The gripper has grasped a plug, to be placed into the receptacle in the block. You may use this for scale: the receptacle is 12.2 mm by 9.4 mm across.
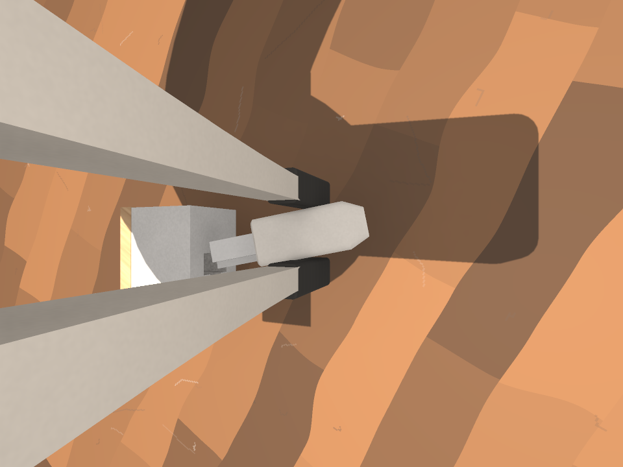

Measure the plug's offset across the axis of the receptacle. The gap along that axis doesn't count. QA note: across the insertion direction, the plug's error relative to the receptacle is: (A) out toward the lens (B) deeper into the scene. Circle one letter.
A
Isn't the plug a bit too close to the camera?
Yes
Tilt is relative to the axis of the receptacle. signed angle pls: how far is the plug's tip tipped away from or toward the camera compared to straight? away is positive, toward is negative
-15°
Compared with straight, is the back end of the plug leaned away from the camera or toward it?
Away from the camera
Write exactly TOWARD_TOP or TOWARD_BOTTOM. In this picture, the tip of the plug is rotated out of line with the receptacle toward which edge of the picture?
TOWARD_BOTTOM
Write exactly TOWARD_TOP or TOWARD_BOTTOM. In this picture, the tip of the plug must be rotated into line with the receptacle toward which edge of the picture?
TOWARD_TOP
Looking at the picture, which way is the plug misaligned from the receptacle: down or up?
Up
